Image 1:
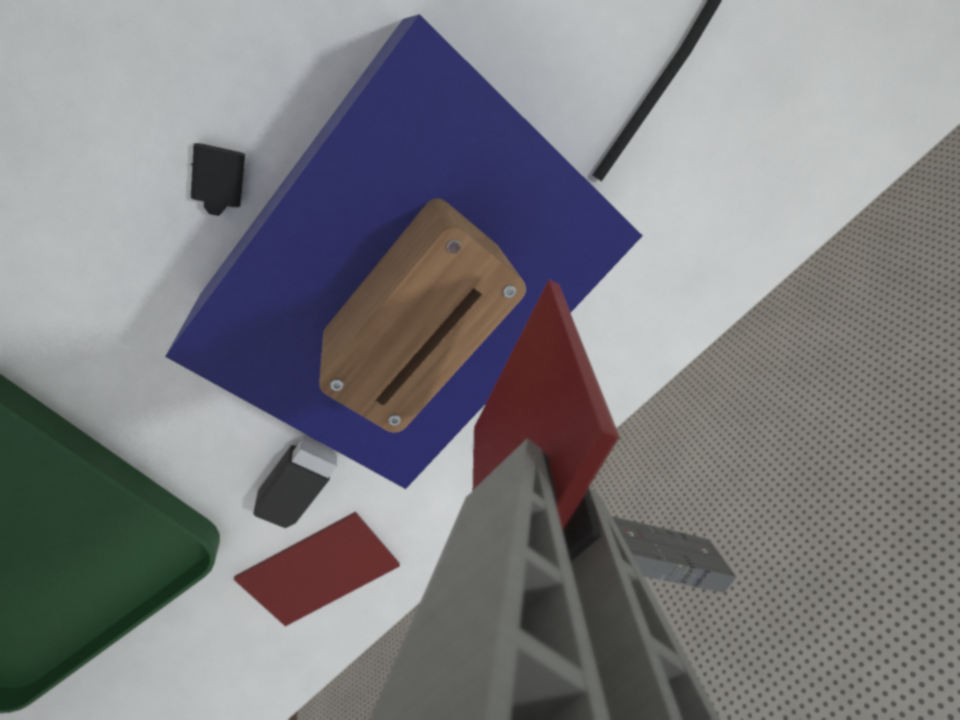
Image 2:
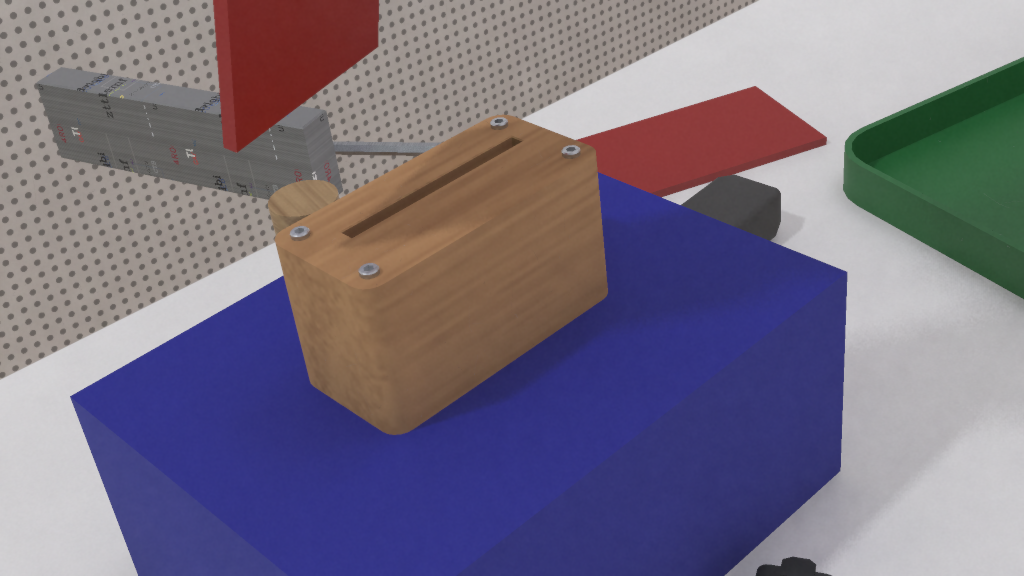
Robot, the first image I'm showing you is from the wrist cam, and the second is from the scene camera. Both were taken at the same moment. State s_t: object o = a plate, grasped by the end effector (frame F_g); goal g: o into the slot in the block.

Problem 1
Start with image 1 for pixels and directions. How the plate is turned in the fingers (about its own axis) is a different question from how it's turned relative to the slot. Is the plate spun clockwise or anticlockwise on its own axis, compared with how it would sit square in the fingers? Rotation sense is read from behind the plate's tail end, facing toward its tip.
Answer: Anticlockwise
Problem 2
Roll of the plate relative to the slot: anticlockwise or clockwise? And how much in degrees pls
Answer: Anticlockwise, 17 deg
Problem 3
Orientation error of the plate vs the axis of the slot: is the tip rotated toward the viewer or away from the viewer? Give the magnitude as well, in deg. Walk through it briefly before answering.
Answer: Tip at (514, 358)
30 mm back along its center line: (519, 406)
If it were straight, that would be at (542, 412)
The difference has a component of 12.6 px toward the viewer
At about 3.24 px/mm, that's 12.6 / 3.24 = 3.9 mm
Its tail end leans asin(3.9 / 30) = 7° that way, so its tip points away from the viewer
Answer: Away, 7 deg
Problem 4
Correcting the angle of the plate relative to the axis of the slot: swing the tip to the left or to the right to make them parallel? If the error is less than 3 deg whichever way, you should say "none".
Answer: Left
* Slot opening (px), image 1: (427, 349)
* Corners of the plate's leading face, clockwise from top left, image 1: (548, 279), (559, 283), (483, 430), (473, 426)
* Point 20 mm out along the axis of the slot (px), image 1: (434, 377)
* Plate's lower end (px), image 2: (305, 94)
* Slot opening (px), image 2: (435, 184)
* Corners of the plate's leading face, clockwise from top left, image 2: (223, 148), (366, 43), (378, 47), (236, 153)
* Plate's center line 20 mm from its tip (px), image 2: (303, 11)
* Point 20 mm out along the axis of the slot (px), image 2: (422, 106)
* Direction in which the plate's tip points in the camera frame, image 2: [-0.08, 0.77, 0.64]
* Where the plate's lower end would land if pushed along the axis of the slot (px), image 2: (330, 210)
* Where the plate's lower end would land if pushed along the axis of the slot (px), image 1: (493, 319)
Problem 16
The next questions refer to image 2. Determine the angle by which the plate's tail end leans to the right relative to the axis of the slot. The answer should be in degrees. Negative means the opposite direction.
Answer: +10
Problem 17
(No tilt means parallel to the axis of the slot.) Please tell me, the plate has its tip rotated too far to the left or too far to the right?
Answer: Too far to the left.
